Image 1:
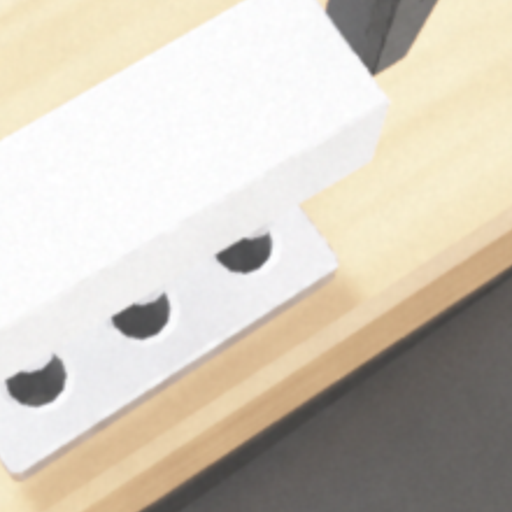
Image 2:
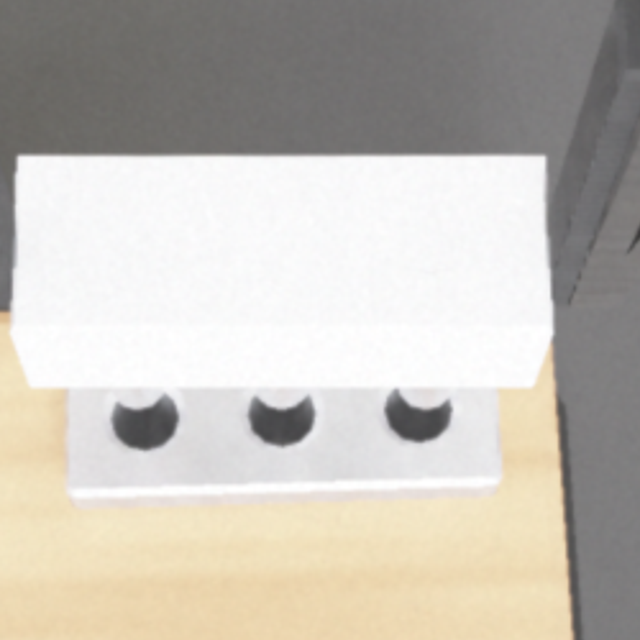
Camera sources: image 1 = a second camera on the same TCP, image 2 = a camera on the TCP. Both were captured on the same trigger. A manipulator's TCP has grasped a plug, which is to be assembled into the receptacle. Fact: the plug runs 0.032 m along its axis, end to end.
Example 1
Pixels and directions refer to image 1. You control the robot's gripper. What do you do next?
It's lined up and straight, so guide it straight in.
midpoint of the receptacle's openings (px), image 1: (140, 308)
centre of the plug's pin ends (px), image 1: (140, 279)
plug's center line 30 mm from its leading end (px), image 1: (140, 163)
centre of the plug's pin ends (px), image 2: (281, 381)
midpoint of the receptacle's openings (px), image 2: (281, 411)
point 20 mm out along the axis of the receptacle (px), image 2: (281, 338)
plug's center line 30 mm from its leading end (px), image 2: (281, 252)
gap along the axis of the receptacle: 9.0 mm
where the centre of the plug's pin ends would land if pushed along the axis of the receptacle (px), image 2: (281, 412)
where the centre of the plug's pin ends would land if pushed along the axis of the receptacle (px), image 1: (140, 307)
